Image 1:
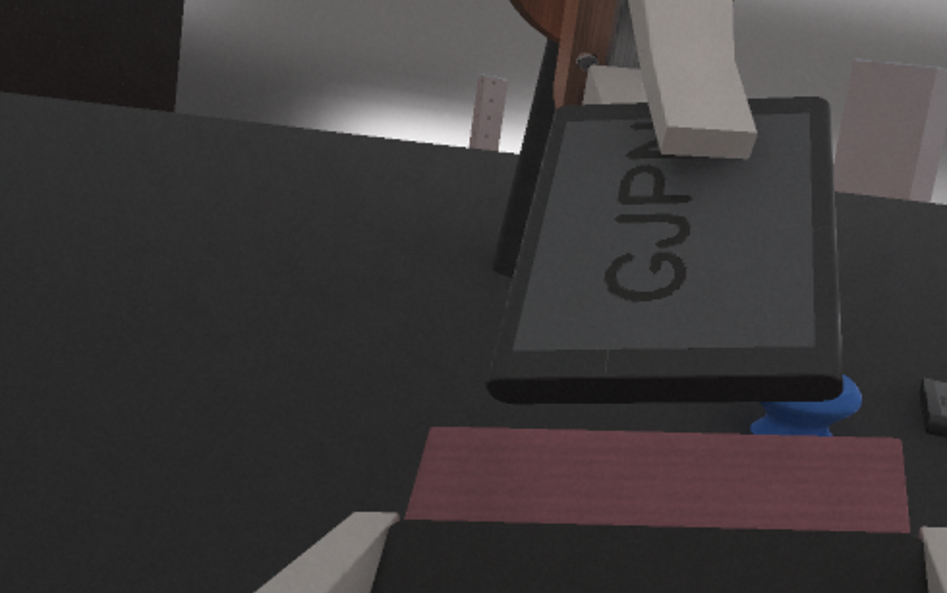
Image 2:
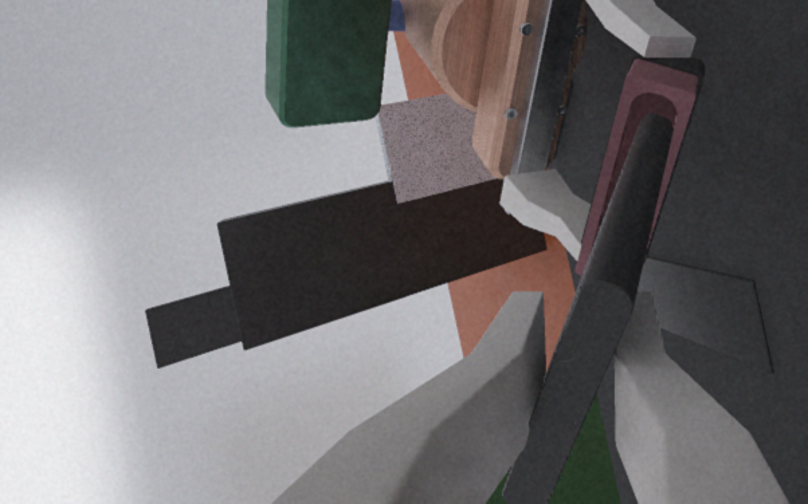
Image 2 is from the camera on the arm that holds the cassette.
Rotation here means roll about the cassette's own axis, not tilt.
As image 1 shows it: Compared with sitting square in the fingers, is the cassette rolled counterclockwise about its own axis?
yes
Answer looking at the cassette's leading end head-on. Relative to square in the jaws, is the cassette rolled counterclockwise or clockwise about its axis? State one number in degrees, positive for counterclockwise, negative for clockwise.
+20
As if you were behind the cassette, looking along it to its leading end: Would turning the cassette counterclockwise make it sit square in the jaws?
yes
